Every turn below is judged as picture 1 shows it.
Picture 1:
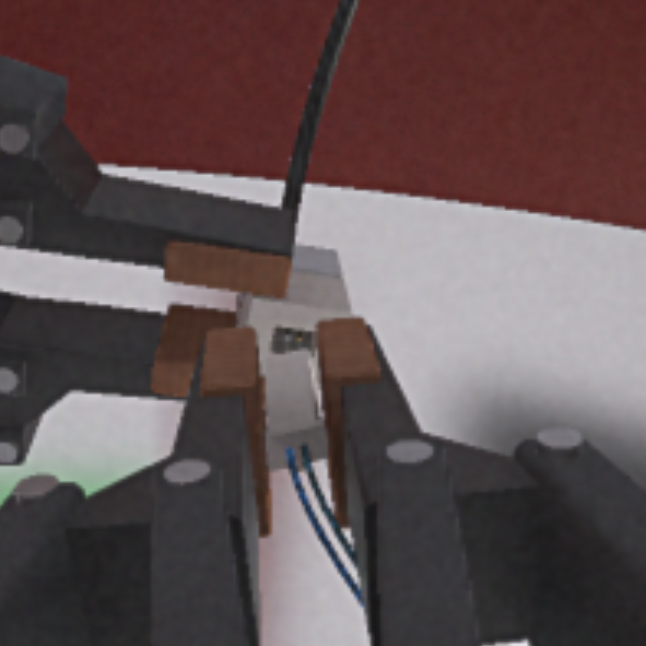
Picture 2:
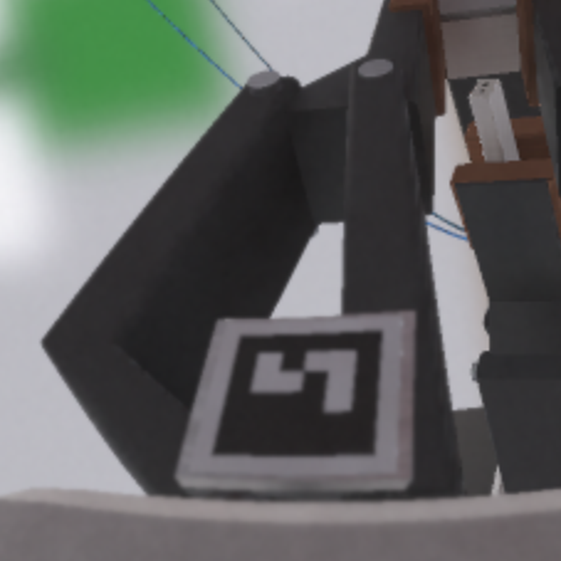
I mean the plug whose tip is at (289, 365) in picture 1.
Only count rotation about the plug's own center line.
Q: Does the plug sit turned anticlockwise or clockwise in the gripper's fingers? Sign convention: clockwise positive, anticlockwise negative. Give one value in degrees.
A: -9
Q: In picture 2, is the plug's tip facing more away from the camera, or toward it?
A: Toward
